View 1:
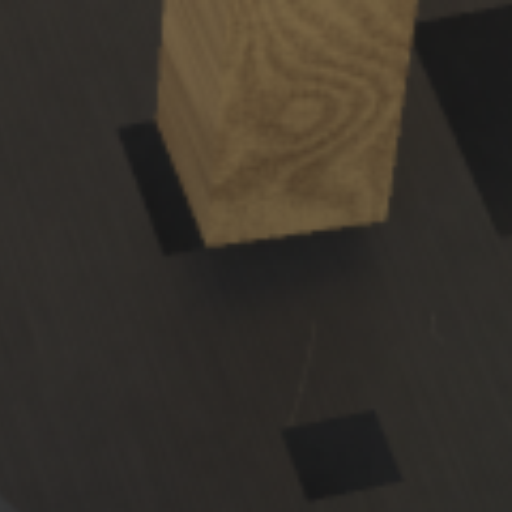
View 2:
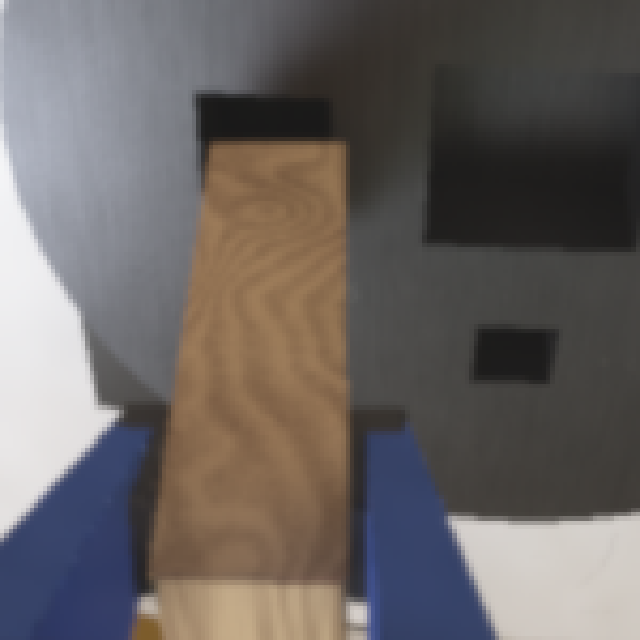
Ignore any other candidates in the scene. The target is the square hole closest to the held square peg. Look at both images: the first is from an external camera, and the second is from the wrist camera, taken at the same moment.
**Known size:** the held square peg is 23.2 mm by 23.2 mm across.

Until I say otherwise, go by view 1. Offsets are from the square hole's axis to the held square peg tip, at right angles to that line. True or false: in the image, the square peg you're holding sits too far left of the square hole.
False
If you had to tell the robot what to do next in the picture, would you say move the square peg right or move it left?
I'd say move it left.
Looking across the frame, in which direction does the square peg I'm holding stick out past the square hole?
To the right.
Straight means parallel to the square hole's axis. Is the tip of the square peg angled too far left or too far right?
Too far left
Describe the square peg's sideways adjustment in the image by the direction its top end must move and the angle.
Left, 5°
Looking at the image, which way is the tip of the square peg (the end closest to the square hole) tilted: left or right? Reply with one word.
left
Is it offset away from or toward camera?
Toward
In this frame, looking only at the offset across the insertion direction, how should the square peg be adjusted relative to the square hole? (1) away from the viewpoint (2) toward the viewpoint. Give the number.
1
